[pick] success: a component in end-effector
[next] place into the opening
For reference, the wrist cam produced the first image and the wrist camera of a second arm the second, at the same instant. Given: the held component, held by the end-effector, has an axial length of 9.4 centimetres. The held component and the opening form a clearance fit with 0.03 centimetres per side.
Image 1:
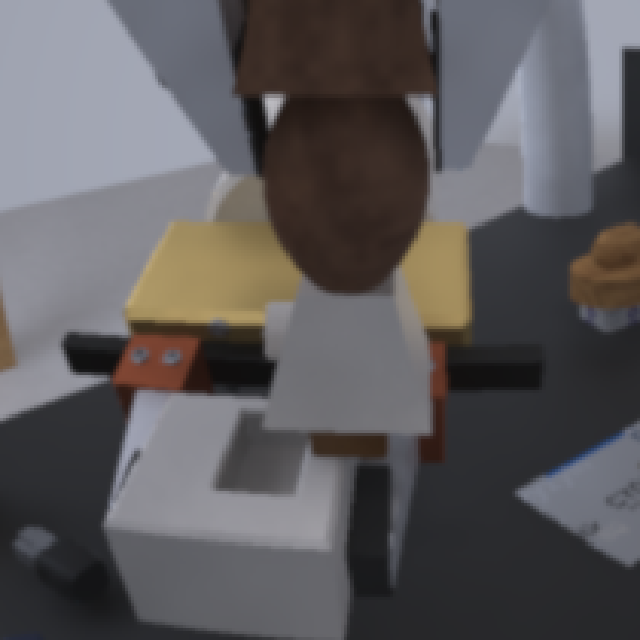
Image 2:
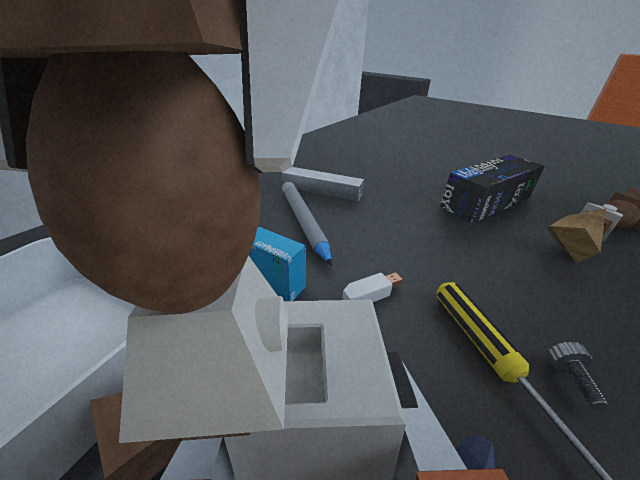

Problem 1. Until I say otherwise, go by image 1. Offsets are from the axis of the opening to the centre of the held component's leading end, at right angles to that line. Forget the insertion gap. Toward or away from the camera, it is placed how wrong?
Too far away from the camera
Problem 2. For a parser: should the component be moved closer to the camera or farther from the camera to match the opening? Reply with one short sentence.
It should be moved closer to the camera.
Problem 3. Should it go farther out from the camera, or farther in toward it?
Farther in toward the camera, 5 mm.
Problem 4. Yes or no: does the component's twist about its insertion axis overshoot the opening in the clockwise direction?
No
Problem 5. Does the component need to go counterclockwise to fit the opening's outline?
No
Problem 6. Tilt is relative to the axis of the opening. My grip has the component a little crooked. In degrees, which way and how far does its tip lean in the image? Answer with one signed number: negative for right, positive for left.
2°
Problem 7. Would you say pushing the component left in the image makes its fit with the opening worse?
No
